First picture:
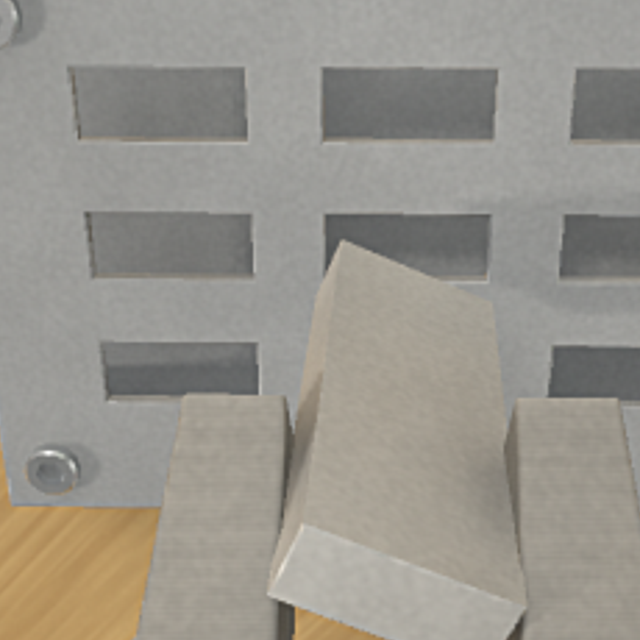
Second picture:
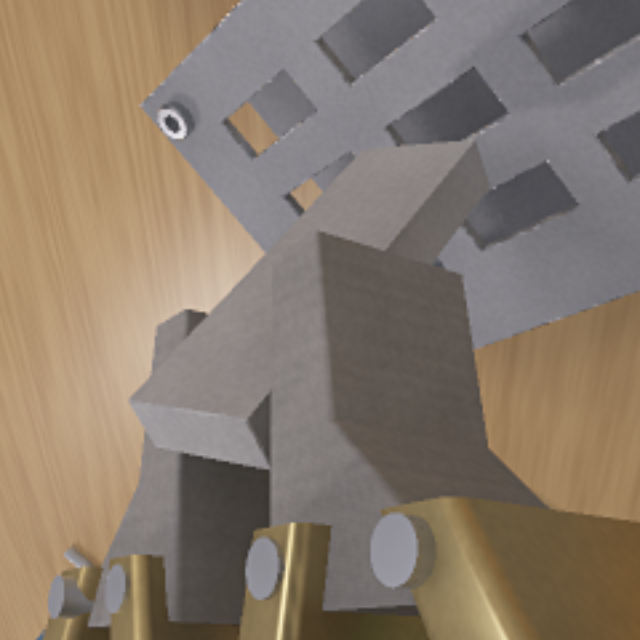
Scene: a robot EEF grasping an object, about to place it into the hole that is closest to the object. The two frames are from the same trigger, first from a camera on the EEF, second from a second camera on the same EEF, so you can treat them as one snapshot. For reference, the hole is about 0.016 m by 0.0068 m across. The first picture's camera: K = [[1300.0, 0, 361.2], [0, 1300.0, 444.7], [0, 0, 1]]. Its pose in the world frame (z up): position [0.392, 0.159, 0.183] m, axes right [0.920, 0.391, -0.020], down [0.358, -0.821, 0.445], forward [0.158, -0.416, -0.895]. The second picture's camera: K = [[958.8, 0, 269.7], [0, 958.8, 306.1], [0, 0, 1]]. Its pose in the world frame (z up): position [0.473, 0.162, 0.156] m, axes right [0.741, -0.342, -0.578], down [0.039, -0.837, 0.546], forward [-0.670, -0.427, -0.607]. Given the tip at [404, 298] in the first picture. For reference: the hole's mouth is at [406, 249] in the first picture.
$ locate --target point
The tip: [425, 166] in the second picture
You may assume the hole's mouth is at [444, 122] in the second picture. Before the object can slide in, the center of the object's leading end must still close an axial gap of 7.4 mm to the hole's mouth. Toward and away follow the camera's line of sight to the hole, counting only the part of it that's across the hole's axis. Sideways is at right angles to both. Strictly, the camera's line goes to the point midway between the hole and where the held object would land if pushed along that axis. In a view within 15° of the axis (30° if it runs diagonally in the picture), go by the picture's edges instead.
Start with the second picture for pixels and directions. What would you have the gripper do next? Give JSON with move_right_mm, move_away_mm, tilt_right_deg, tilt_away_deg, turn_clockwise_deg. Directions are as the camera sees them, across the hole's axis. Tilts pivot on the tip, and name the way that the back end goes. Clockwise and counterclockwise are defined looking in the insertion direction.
{"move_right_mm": -1.8, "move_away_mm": -0.7, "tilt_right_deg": 0, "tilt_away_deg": -1, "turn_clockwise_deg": -23}
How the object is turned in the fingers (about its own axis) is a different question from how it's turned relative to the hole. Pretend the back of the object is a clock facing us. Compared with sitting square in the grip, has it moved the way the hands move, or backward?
It has moved the way the hands move, 23°.
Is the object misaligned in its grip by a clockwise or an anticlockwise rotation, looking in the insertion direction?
Clockwise
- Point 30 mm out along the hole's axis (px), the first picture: [410, 394]
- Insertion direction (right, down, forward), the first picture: [0.02, -0.51, 0.86]
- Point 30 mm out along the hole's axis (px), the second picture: [320, 262]
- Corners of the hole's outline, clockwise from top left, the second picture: [384, 129], [473, 68], [509, 115], [417, 170]
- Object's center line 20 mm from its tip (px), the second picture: [341, 265]
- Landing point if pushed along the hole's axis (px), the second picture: [452, 135]
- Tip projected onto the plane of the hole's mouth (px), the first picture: [403, 267]
